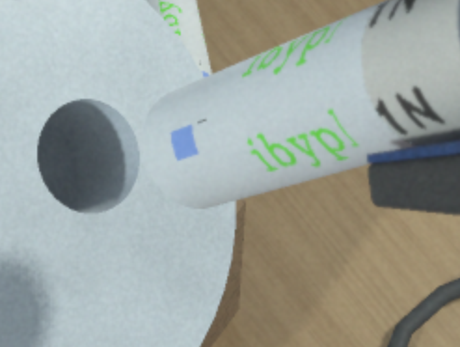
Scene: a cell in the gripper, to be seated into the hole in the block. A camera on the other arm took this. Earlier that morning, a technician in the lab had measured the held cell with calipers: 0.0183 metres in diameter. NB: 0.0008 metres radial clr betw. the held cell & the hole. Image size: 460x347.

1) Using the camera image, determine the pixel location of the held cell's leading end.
x=192, y=149
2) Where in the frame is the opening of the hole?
x=89, y=156
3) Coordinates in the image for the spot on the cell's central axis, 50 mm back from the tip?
x=423, y=69
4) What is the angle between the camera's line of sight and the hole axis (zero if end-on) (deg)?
27°
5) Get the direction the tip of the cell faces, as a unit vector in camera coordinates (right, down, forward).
[-0.58, 0.10, 0.81]
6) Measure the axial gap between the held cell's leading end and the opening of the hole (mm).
34.8 mm
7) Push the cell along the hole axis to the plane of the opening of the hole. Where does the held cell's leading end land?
x=88, y=165
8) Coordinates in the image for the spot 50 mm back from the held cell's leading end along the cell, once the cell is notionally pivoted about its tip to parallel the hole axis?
x=414, y=115
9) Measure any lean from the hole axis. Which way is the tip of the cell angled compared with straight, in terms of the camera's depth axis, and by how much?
Toward the camera, 3°
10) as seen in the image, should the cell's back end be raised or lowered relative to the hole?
it should be lowered.
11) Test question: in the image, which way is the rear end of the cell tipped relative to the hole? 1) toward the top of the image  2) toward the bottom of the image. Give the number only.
1
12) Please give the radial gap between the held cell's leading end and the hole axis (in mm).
1.5 mm
